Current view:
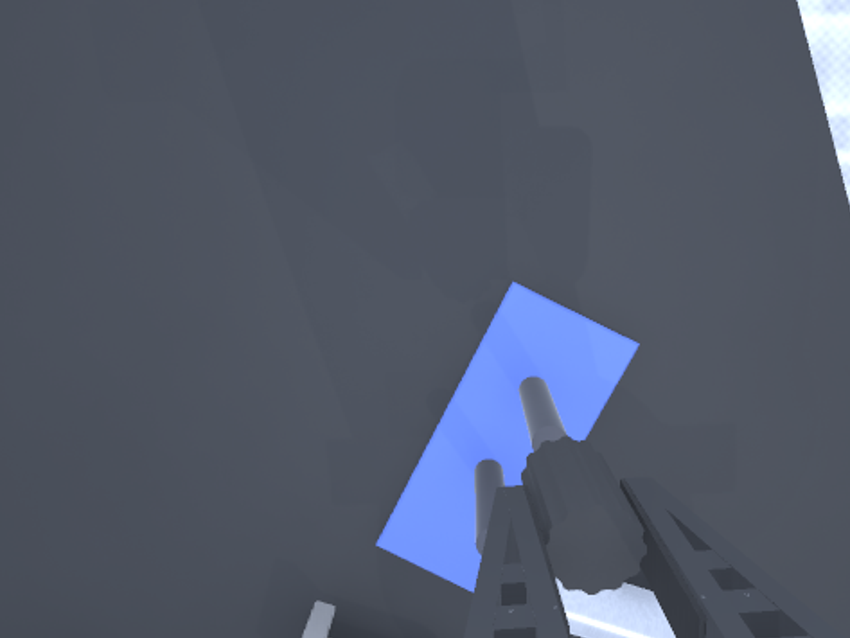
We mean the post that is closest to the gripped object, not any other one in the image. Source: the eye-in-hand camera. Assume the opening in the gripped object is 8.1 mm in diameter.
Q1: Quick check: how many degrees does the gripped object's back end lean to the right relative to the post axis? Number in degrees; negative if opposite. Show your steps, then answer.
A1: Leading end at x=563, y=474
10 mm back along its center line: x=579, y=512
If it were straight, that would be at x=574, y=507
The difference has a component of 3.1 px to the right
At about 6.23 px/mm, that's 3.1 / 6.23 = 0.5 mm
Its back end leans asin(0.5 / 10) = 3° that way, so its leading end points to the left
=> 3

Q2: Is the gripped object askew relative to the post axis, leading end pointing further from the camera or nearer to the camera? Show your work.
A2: Leading end at x=563, y=474
10 mm back along its center line: x=579, y=512
If it were straight, that would be at x=574, y=507
The difference has a component of 6.4 px further from the camera
At about 5.79 px/mm, that's 6.4 / 5.79 = 1.1 mm
Its back end leans asin(1.1 / 10) = 6° that way, so its leading end points nearer to the camera
=> nearer

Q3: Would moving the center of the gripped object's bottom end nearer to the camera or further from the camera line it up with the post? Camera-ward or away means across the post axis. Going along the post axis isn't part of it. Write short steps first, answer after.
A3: Leading end at x=563, y=474, post at x=550, y=443
Gap along the axis ≈ 15.6 mm
Pushed straight on, it lands at x=550, y=435
Its miss has a component of 7.0 px nearer to the camera
Scale that way ≈ 4.56 px/mm
Offset = 7.0 / 4.56 = 1.5 mm
=> further

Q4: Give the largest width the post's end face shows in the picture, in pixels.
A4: 38

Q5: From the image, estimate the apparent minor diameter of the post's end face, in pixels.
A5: 35

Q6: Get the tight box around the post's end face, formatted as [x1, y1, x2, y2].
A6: [531, 425, 569, 460]

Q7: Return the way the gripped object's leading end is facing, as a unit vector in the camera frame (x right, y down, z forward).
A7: [-0.02, -0.23, 0.97]
